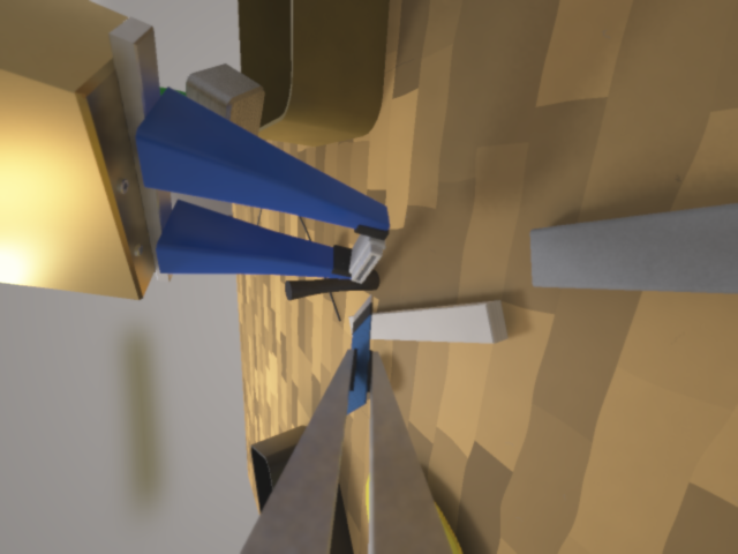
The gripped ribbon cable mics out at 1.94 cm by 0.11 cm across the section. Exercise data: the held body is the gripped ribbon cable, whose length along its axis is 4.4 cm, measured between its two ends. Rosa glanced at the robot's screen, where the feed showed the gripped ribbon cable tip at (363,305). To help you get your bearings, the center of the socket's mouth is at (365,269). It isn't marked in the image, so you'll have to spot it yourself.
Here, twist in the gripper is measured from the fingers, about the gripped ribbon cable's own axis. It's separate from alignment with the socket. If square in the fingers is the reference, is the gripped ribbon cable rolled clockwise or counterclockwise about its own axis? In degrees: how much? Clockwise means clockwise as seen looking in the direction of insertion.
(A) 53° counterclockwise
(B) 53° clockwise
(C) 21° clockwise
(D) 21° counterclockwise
C

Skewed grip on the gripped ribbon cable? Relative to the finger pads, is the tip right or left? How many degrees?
0°

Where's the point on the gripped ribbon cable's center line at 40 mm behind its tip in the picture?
(355,399)

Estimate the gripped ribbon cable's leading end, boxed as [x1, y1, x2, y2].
[353, 294, 373, 315]

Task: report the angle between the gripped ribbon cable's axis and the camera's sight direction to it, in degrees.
57°

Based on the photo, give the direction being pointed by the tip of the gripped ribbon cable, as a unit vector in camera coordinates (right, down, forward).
[0.06, -0.78, 0.62]

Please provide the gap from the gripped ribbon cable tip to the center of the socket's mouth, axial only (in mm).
21.1 mm

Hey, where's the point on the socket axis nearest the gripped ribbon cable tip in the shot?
(362,305)

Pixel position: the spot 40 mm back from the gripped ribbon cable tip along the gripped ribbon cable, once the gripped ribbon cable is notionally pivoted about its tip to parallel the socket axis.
(355,399)
